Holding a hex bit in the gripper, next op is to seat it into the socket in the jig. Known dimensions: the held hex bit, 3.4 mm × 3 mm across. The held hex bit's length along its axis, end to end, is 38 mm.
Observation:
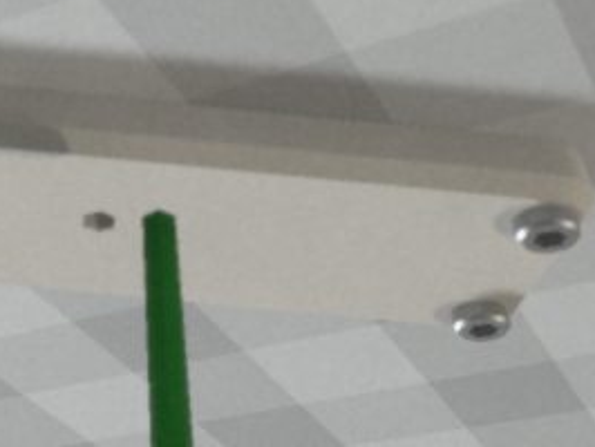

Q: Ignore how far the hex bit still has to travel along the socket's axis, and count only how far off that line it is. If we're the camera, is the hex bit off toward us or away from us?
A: toward us
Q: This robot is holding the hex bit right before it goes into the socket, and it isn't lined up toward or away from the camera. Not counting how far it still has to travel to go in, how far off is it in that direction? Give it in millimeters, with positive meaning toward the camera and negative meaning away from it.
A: +14.3 mm
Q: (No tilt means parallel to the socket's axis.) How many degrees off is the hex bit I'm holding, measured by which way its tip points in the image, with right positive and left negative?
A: -2°
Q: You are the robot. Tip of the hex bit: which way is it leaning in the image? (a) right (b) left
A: b
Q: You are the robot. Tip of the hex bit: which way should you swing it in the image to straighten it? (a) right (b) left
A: a
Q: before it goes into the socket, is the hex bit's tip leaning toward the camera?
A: no
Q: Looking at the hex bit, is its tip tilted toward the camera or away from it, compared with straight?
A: away
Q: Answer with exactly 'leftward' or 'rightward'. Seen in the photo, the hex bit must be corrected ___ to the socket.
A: leftward
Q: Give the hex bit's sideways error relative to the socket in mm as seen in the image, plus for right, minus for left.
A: +5.8 mm
